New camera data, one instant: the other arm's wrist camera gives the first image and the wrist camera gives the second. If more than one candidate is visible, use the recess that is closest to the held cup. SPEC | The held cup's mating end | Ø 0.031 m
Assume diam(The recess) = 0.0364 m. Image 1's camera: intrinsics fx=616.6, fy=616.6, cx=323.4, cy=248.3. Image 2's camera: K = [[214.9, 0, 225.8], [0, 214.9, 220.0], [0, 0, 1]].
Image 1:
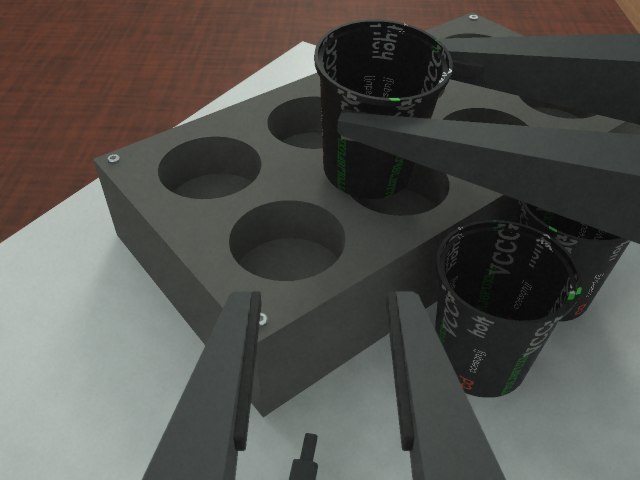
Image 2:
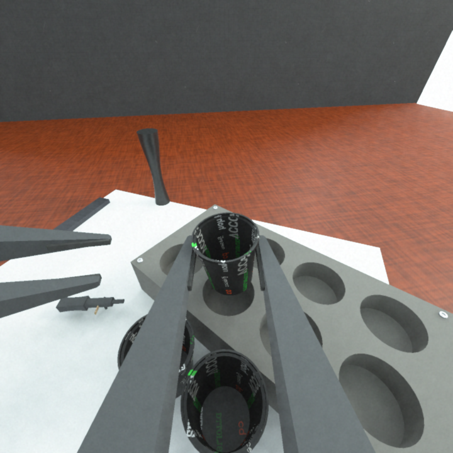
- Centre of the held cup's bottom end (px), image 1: (367, 166)
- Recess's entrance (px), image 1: (396, 180)
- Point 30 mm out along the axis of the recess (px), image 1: (405, 105)
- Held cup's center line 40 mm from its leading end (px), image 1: (382, 67)
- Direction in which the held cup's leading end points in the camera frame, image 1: [-0.05, 0.63, 0.77]
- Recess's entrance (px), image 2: (228, 290)
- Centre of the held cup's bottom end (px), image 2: (230, 275)
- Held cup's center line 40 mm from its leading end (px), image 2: (225, 238)
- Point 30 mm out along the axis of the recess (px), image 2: (228, 262)
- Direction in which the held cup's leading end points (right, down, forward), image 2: [0.09, 0.74, 0.67]
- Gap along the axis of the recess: 3 mm
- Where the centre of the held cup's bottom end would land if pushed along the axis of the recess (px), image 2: (230, 278)
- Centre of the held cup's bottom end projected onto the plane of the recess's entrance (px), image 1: (367, 173)
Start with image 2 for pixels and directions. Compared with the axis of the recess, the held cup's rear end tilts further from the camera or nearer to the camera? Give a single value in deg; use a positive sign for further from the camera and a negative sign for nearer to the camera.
-4
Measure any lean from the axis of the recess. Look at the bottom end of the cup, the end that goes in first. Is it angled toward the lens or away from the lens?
away
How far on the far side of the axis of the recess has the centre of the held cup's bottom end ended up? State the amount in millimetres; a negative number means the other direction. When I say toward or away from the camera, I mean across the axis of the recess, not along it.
+11
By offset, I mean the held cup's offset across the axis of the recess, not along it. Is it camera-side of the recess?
No.
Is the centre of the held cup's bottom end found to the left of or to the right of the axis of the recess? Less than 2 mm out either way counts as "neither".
neither
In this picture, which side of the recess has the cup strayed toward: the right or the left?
It has strayed toward the right.
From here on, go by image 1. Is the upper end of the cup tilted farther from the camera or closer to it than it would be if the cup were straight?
closer
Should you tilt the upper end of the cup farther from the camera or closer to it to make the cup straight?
farther
